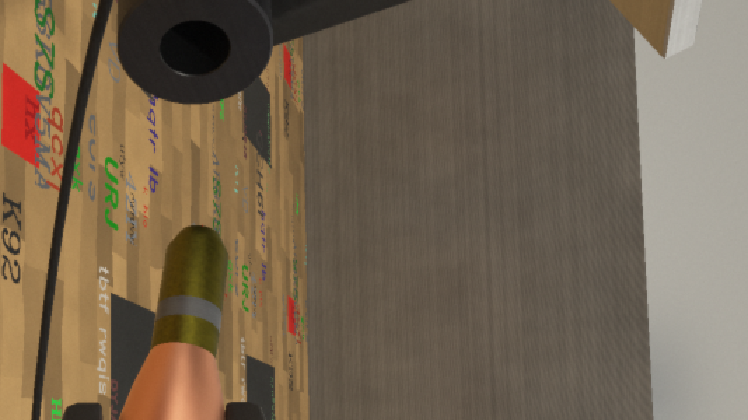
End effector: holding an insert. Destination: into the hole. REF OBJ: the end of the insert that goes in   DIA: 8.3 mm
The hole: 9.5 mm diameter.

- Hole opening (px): [194, 49]
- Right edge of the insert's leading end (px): [220, 239]
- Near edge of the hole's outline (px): [194, 21]
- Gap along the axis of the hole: 25.1 mm
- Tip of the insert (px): [199, 237]
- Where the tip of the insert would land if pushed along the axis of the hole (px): [196, 93]
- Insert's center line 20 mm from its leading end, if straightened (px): [203, 372]
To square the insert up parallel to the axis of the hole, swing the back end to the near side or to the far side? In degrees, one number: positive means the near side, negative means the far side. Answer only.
1
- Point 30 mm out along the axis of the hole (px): [199, 231]
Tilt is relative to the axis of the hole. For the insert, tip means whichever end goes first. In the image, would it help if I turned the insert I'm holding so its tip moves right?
No
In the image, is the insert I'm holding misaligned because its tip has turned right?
Yes
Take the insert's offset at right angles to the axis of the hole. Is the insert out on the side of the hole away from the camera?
Yes
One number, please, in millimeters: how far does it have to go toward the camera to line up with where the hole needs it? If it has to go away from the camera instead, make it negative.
+8.1 mm
